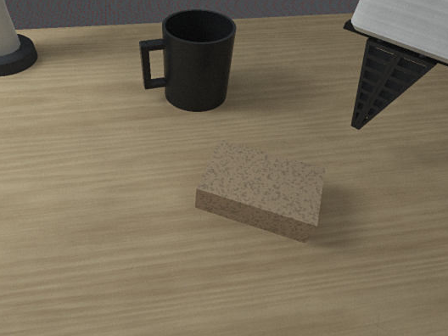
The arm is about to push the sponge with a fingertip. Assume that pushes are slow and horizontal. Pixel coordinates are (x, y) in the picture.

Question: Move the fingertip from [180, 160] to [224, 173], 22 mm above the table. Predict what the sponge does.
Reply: It slides along with almost no turn.
